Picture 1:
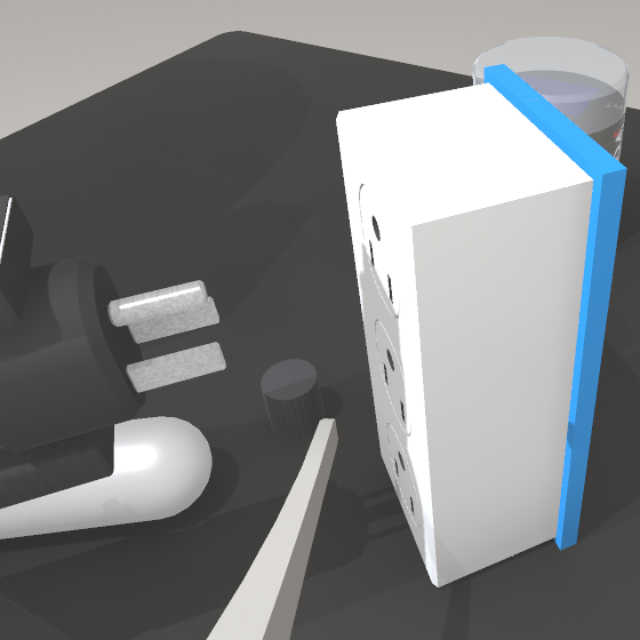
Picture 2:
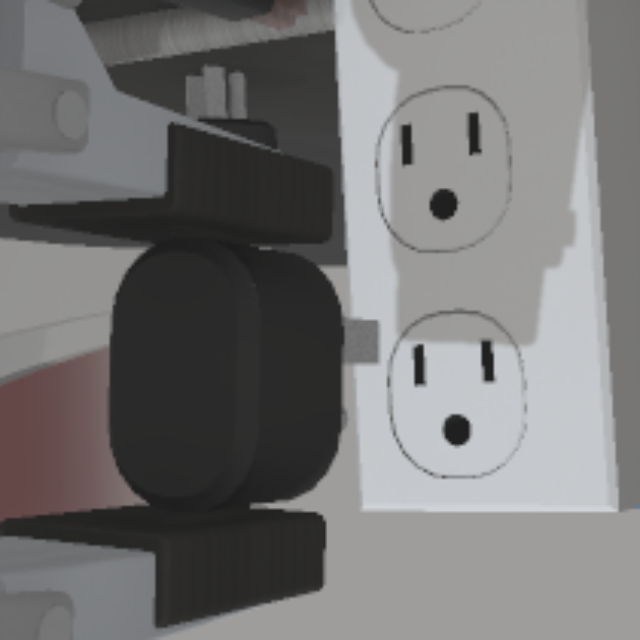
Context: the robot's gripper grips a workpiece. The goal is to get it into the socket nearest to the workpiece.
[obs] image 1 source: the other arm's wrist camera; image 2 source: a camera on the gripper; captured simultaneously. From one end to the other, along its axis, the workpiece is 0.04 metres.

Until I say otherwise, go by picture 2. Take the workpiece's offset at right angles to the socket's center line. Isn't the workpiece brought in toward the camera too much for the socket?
No

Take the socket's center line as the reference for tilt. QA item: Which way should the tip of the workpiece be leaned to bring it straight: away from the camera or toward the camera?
The tip should be leaned 3.2° toward the camera.

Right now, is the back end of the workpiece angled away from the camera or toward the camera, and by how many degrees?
Toward the camera, 3.2 degrees

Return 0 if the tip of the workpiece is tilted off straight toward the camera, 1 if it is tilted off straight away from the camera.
1

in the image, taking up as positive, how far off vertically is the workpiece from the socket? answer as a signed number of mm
+3.4 mm

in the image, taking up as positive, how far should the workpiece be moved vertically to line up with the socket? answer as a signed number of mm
-3.4 mm

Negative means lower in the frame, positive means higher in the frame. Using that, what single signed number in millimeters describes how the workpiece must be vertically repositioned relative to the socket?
-3.4 mm

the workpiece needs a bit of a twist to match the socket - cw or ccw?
ccw
